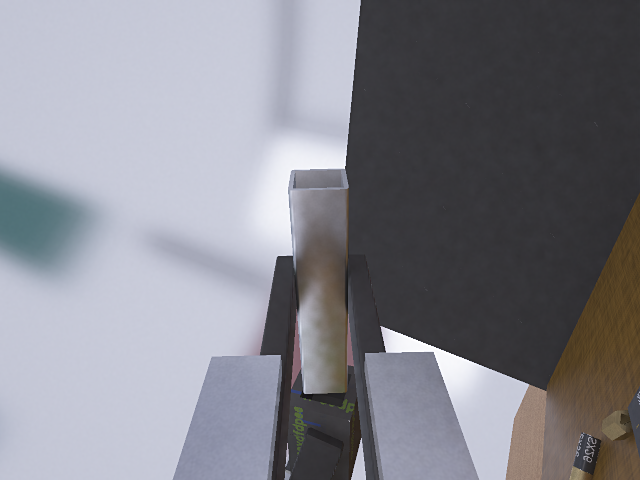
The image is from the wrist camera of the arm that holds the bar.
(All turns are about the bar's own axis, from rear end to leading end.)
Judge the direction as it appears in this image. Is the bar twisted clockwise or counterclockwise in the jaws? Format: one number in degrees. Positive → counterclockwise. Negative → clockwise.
0.0
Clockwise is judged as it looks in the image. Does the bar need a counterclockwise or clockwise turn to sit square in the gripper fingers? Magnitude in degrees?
0.0 degrees
